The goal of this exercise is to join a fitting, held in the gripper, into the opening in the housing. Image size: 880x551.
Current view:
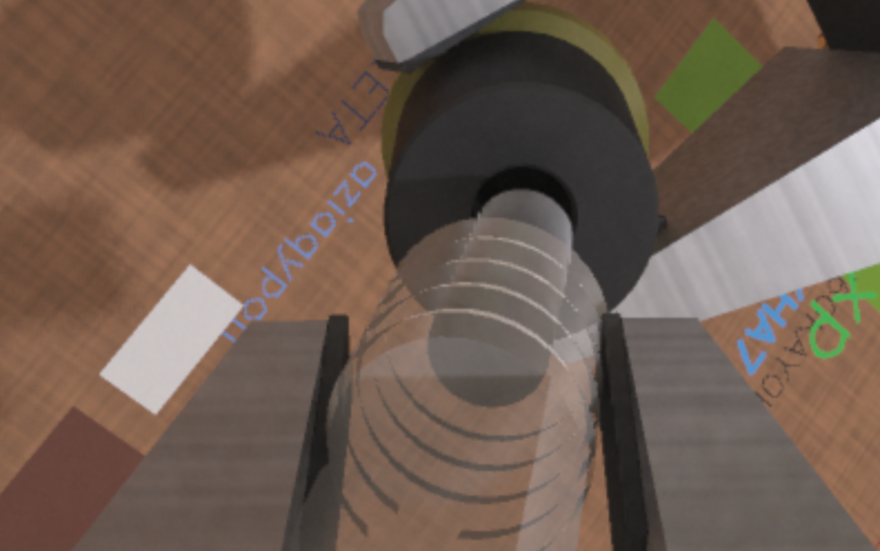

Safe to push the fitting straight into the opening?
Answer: Not yet. Tilt the fitting's back end 8.7° to the right, pivoting on its tip. Then guide it straight in.
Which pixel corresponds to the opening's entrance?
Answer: (522, 217)
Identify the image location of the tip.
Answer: (523, 236)
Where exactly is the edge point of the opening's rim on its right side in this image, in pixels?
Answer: (572, 212)
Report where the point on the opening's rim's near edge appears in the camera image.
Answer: (517, 168)
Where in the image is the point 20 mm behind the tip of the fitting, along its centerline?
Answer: (485, 358)
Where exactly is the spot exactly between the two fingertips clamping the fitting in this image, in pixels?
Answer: (475, 352)
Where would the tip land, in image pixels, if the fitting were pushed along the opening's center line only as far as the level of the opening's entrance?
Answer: (521, 215)
